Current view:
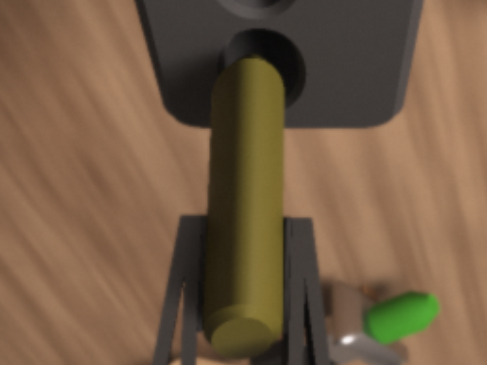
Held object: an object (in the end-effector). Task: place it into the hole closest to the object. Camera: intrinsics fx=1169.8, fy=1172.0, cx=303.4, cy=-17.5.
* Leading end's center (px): (247, 91)
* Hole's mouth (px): (262, 74)
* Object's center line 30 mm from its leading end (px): (242, 306)
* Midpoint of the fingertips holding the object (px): (245, 216)
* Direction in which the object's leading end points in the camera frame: [0.00, -0.87, 0.49]
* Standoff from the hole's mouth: 1.7 mm
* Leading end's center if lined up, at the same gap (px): (261, 85)
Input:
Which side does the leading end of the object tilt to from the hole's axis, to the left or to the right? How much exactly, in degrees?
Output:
0 degrees
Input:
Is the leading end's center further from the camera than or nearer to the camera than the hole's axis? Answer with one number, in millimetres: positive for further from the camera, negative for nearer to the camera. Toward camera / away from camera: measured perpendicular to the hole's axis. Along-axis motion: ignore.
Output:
2.2
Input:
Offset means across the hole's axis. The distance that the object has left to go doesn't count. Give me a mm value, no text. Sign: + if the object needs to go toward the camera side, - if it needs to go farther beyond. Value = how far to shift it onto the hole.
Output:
2.2
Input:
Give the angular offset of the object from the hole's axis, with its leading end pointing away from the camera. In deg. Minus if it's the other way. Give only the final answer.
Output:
1
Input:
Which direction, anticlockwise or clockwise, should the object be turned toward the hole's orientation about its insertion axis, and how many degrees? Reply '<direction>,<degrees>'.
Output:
anticlockwise,5
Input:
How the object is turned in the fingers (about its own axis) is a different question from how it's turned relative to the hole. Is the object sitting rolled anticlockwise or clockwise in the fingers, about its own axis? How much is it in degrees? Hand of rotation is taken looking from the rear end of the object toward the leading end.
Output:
0 degrees
